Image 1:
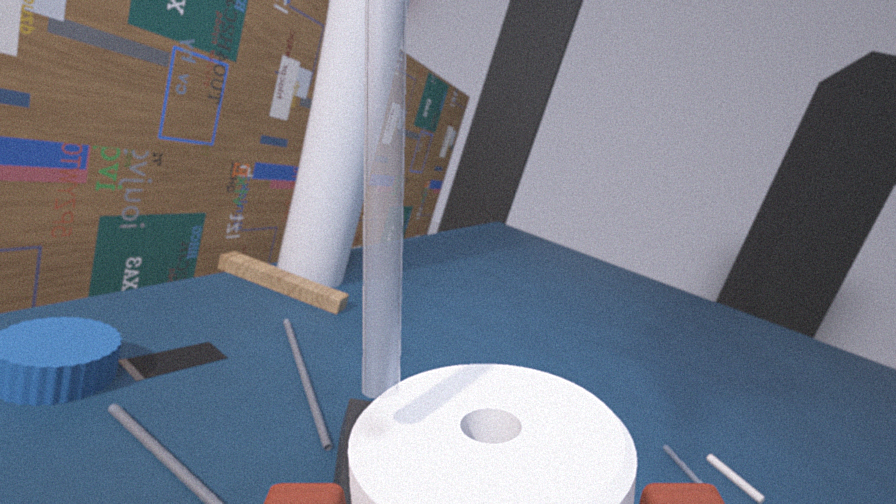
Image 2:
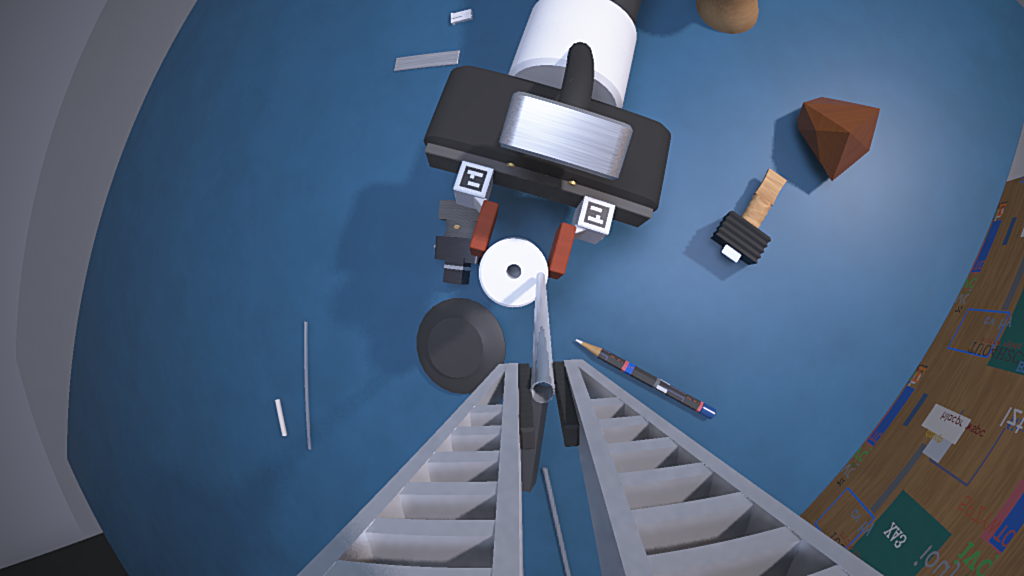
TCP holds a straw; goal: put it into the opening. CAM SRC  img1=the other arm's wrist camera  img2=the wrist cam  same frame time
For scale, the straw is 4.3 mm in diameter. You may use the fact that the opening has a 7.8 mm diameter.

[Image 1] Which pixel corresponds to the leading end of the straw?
(381, 390)

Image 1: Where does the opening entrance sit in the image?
(490, 424)

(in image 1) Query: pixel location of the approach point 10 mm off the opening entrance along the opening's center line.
(491, 349)

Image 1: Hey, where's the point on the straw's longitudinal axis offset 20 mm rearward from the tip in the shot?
(383, 220)

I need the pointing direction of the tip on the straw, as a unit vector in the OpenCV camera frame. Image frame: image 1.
[-0.04, 0.99, 0.14]

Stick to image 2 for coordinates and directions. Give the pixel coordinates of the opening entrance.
(513, 271)

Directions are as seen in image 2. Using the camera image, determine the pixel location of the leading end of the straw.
(540, 276)

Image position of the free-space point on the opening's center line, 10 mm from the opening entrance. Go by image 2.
(513, 273)

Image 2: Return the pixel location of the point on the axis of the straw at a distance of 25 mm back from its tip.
(540, 284)

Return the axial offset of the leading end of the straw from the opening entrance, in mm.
6

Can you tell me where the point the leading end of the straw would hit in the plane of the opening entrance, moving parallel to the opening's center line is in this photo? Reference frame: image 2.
(540, 274)

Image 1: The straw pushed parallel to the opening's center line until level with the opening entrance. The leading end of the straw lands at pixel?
(382, 434)

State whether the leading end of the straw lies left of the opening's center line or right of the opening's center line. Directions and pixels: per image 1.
Left

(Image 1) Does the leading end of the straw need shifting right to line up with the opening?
Yes

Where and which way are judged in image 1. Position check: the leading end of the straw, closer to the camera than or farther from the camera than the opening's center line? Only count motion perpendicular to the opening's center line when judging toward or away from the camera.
Closer

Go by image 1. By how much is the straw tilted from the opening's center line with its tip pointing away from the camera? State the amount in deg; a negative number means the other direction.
-3
